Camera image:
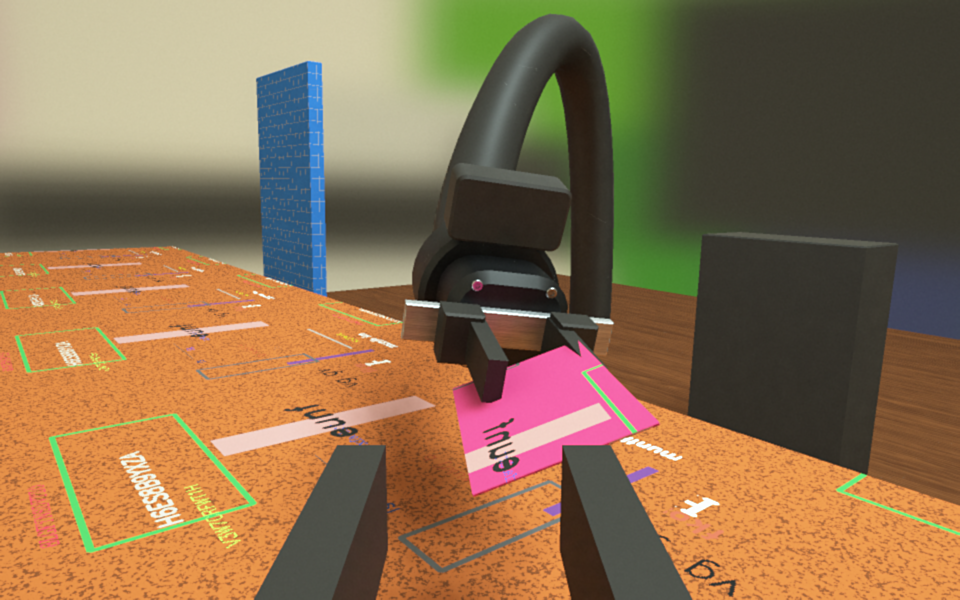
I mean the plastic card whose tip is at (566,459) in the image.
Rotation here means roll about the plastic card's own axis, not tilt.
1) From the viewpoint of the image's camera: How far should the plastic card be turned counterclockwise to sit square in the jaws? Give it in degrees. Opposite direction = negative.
-28

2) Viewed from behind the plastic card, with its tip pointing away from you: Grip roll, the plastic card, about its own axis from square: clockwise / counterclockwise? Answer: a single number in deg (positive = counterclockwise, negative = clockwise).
-28

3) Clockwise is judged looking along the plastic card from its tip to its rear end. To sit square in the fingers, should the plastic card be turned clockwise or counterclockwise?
clockwise

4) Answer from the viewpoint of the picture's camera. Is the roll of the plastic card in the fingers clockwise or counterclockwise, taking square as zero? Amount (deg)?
counterclockwise, 28°

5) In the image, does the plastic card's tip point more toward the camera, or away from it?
toward
